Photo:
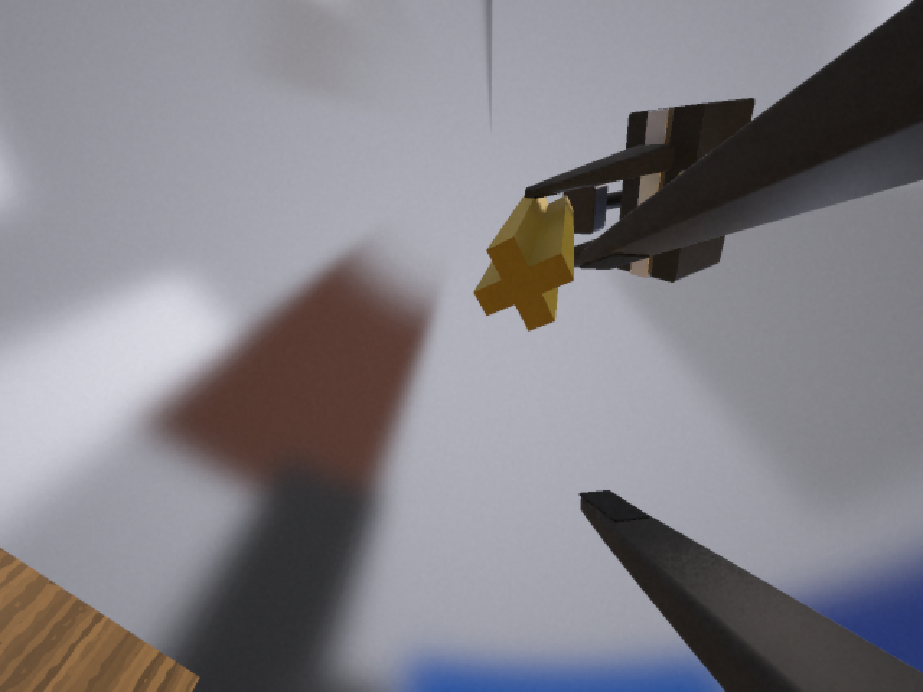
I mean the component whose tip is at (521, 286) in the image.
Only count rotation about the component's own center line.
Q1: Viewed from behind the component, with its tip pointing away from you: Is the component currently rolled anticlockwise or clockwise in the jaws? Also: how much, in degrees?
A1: Clockwise, 24 deg
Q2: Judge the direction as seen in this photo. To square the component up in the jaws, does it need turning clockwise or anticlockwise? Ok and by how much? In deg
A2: Clockwise, 24 deg
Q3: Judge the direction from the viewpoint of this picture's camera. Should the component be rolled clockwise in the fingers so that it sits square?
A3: Yes
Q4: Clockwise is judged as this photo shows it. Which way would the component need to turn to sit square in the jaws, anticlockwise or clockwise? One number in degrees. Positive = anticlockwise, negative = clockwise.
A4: -24
